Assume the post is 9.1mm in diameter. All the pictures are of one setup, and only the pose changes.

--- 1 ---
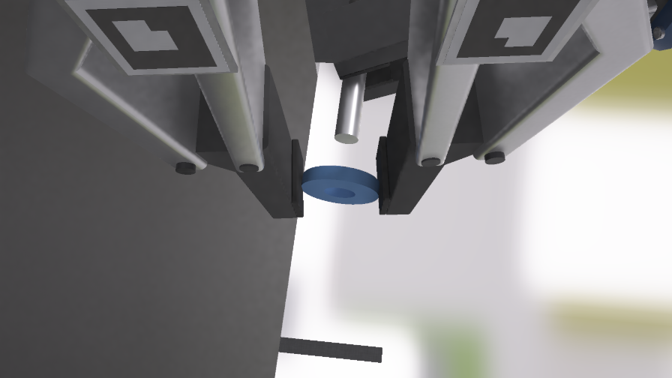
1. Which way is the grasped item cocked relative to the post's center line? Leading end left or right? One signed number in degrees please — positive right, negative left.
0
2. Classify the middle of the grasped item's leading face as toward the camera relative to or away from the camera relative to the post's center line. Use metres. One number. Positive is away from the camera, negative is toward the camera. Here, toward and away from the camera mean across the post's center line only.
0.0024

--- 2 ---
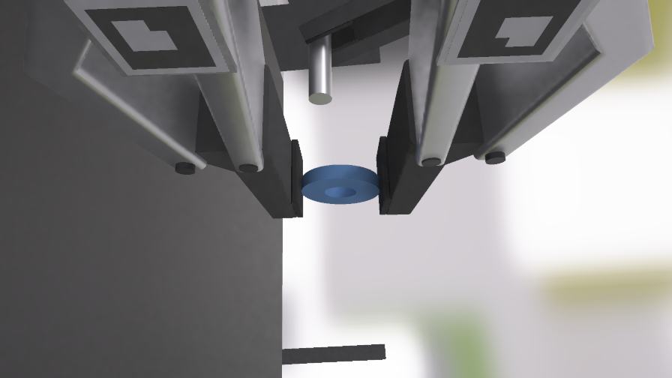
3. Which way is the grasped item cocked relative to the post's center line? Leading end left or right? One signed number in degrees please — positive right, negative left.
1
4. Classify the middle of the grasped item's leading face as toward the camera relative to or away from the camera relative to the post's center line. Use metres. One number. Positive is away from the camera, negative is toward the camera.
0.0034

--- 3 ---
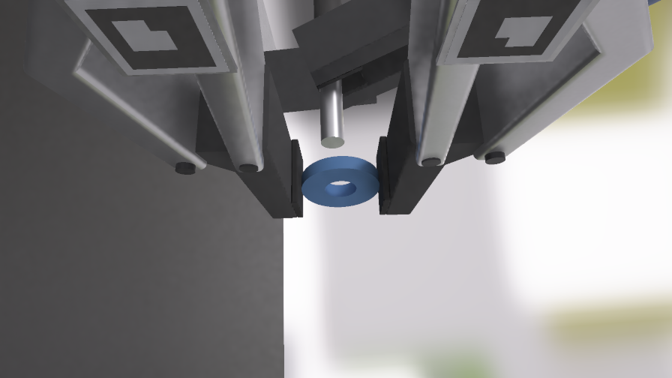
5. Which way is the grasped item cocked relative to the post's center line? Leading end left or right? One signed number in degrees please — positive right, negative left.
0
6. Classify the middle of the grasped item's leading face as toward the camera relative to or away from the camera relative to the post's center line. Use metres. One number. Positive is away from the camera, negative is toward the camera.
0.0000
